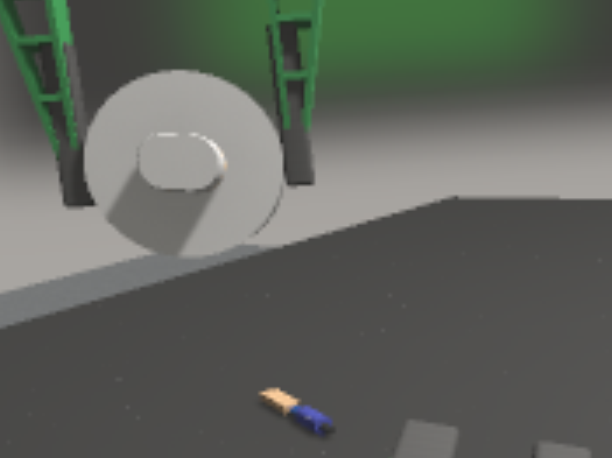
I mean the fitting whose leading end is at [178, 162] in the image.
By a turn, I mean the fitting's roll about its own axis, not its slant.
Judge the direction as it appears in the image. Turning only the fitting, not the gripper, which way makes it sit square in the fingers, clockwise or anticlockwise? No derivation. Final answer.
Anticlockwise
